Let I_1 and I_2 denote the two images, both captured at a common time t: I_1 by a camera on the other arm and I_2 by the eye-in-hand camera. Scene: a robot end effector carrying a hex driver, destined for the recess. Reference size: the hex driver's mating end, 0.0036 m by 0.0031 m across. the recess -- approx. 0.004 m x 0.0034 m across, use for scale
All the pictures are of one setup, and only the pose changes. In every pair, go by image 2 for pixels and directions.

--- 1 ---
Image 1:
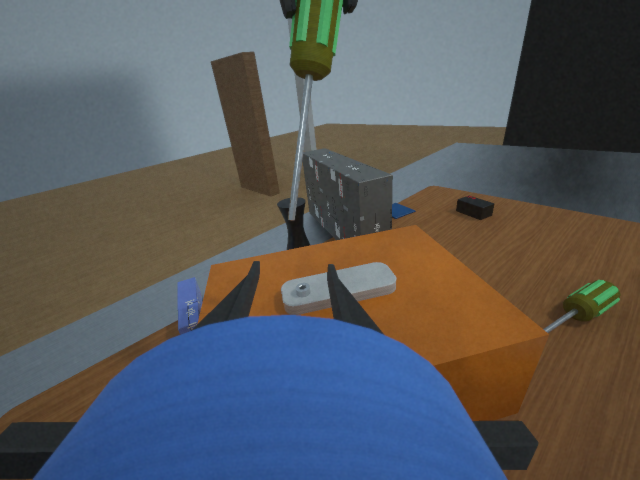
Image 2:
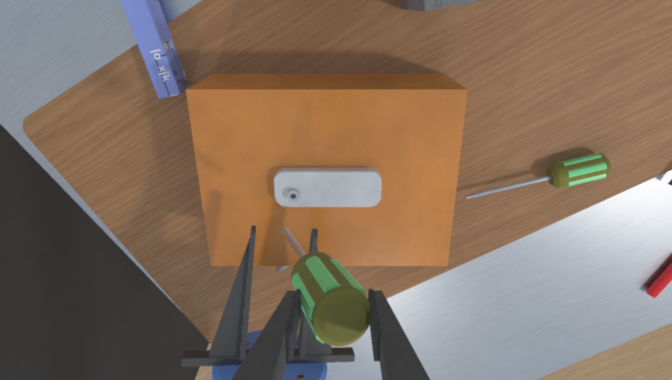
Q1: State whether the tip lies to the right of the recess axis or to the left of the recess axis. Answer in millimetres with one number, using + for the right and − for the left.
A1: -0.1

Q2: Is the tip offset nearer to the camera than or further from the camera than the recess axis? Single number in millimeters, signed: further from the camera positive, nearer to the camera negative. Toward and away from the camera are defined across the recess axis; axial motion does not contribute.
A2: 0.0

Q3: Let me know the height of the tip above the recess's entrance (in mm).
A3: 42.9

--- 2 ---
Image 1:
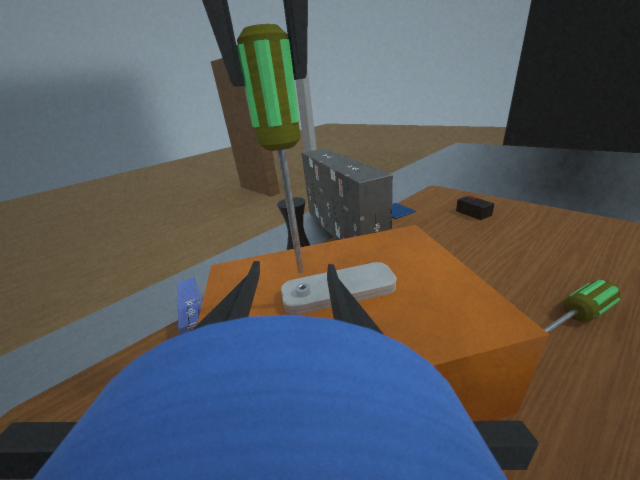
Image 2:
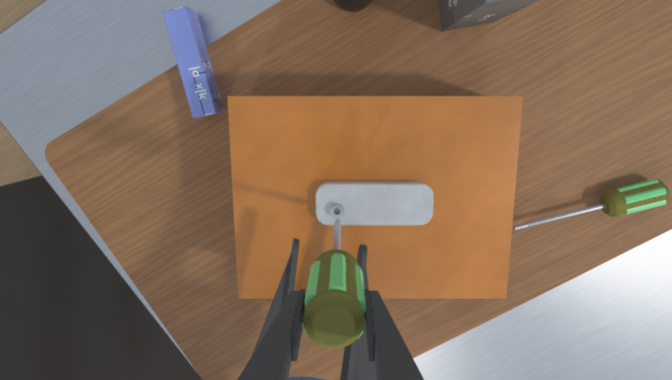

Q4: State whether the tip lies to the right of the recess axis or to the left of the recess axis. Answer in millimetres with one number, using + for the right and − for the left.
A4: +0.6

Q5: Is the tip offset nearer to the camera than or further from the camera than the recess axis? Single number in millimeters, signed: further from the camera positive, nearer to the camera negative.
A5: +1.9

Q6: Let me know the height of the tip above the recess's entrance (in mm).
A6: 11.9

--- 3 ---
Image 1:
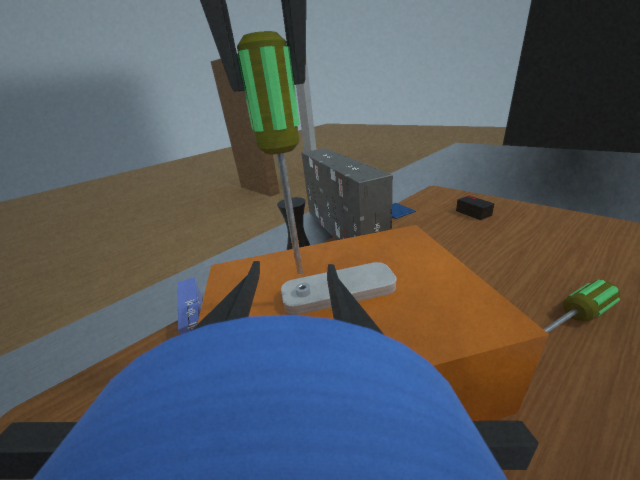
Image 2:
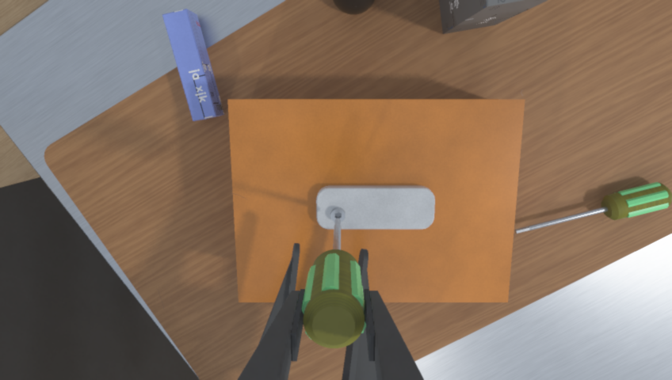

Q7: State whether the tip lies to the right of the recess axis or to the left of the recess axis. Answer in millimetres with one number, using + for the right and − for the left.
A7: 0.0

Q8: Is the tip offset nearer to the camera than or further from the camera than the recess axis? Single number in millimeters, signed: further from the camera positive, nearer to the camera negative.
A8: 0.0

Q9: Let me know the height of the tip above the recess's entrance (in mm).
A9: 10.1
